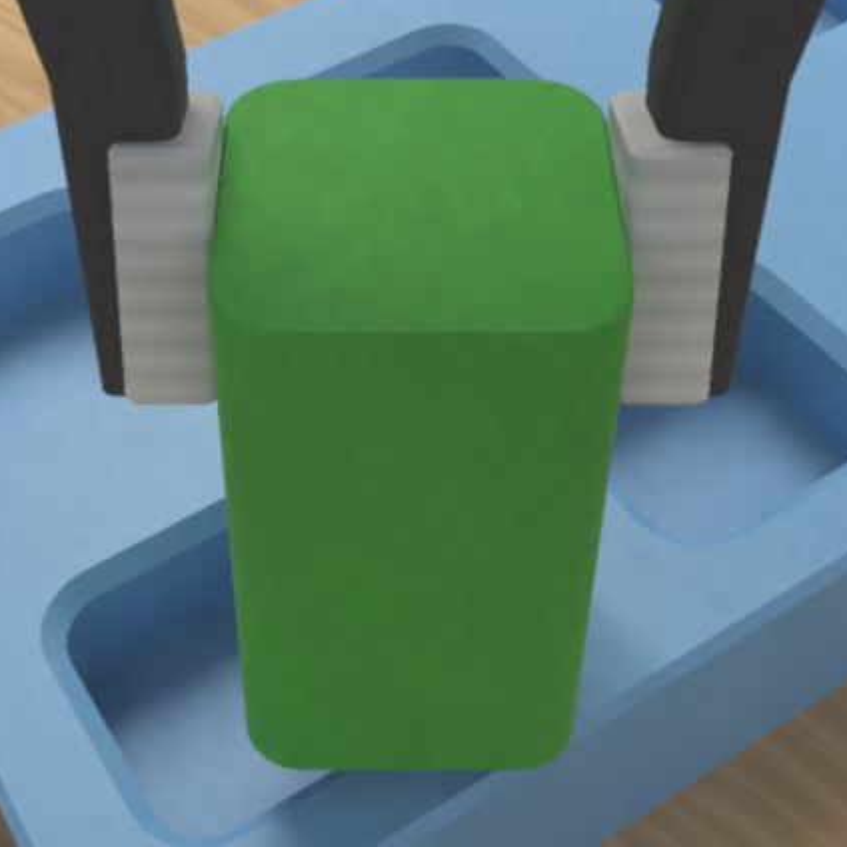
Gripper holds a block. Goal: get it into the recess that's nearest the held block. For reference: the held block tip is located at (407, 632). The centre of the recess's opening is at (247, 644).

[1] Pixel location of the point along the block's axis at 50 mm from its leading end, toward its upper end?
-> (418, 195)
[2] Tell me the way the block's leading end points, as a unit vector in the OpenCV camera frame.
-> [0.00, 0.75, 0.66]
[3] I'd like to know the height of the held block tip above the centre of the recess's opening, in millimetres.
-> 3.7 mm
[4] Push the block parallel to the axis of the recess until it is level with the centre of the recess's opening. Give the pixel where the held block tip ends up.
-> (410, 655)
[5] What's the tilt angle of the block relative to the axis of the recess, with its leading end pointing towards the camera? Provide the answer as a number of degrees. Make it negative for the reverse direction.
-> 1.6
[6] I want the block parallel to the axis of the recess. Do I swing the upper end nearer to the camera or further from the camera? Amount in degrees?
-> Nearer, 1.6°
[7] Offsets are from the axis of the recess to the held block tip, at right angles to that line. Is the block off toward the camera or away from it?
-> toward
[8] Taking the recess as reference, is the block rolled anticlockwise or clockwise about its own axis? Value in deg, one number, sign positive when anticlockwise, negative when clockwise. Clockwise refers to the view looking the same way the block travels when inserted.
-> -31.3
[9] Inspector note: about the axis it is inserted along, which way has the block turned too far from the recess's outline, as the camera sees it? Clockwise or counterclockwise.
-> clockwise
